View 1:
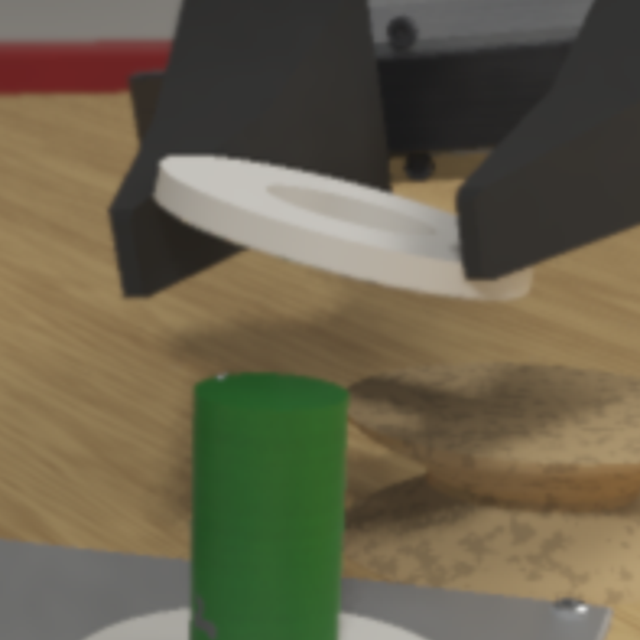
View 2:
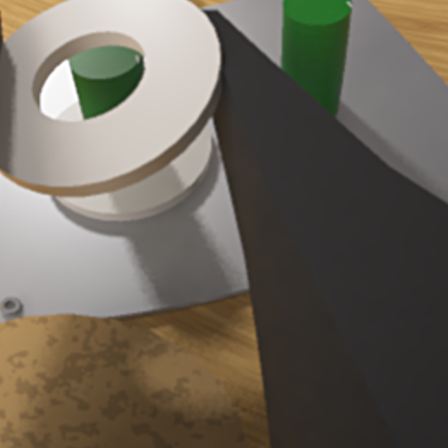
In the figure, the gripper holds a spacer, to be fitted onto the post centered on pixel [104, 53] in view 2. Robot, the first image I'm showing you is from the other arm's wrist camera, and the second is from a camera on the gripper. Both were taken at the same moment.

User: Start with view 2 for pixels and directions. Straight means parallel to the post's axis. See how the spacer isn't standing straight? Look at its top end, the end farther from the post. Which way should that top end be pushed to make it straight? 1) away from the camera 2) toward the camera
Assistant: 1
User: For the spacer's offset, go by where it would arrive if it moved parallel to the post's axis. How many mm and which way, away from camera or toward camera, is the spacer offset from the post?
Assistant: 25.3 mm toward the camera.
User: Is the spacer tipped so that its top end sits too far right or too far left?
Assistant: left
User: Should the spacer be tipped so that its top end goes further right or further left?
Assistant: right
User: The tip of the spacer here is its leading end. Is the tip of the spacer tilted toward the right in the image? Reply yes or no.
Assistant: yes
